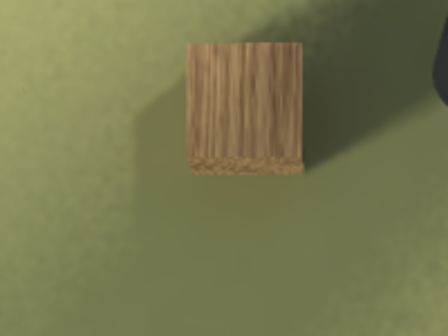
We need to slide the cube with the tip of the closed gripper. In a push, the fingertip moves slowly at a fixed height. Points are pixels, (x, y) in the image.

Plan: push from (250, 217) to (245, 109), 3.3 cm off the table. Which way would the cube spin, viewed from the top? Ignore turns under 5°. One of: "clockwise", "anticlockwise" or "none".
none
